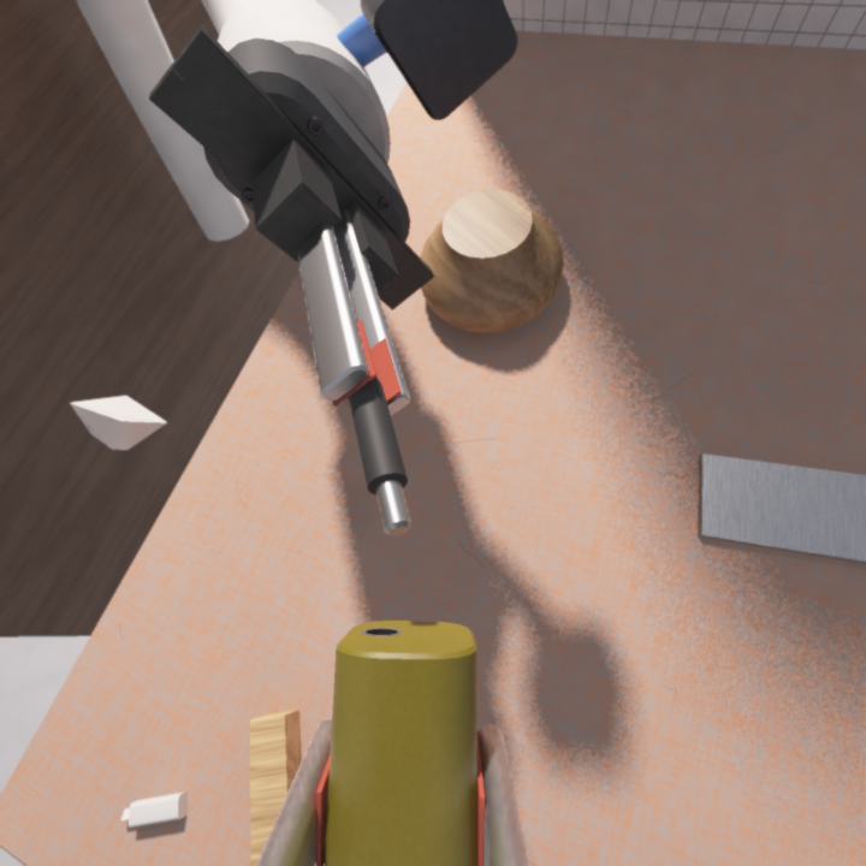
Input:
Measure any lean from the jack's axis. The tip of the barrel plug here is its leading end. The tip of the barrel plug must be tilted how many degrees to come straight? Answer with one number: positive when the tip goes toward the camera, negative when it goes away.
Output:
-26°
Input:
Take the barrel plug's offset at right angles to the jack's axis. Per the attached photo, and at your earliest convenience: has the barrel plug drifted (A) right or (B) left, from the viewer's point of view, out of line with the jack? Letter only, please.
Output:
A
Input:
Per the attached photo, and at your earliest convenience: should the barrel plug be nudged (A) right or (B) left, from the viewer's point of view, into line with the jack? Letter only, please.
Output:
B
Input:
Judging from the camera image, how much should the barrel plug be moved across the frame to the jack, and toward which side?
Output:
2.7 mm toward the left
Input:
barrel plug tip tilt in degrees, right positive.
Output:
14
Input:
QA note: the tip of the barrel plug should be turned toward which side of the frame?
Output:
Left
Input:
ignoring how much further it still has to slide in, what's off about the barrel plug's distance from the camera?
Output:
it's too close
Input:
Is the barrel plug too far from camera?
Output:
No
